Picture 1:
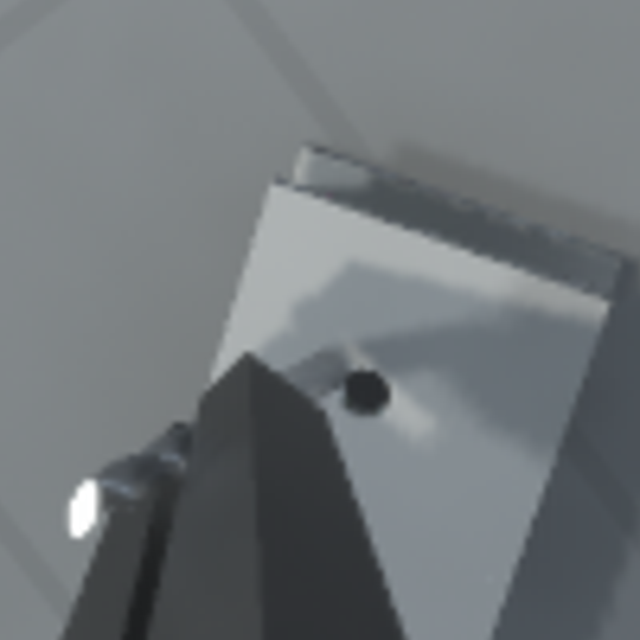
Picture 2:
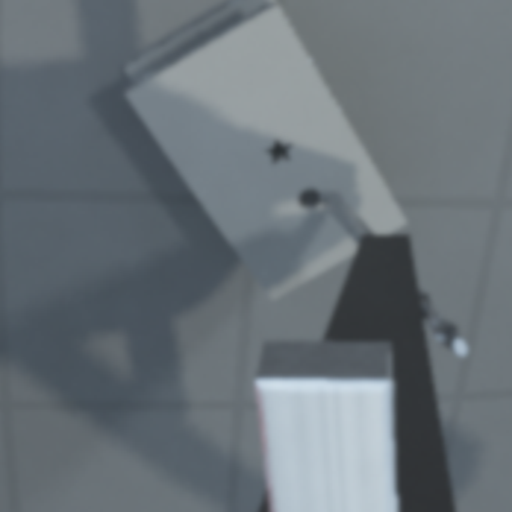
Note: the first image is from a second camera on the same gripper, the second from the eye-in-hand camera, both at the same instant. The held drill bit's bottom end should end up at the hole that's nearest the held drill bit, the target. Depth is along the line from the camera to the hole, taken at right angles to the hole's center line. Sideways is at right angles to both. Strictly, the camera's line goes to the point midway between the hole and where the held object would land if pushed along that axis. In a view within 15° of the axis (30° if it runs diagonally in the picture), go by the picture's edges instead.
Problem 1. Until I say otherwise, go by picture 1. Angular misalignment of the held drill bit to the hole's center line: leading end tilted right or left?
Right
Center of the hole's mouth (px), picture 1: (364, 394)
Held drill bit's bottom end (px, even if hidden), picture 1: (328, 370)
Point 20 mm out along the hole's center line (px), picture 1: (323, 469)
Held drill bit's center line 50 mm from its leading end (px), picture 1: (118, 489)
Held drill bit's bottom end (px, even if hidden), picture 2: (331, 198)
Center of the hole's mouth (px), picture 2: (310, 199)
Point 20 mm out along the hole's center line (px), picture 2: (329, 247)
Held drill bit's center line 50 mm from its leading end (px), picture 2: (443, 327)
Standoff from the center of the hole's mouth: 1.5 mm
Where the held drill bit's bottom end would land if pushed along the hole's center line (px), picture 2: (330, 195)
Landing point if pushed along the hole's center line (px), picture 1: (331, 365)
